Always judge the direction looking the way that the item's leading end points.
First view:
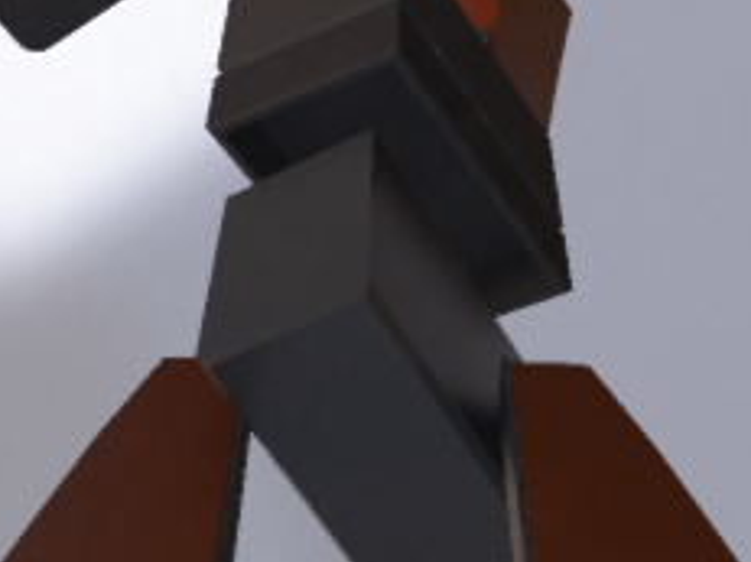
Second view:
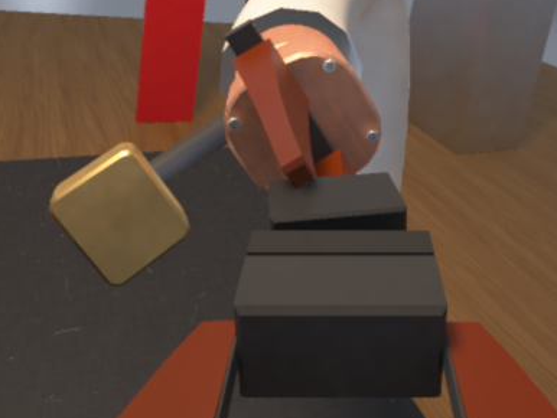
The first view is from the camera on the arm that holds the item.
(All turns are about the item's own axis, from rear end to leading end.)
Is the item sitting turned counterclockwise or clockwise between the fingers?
Counterclockwise
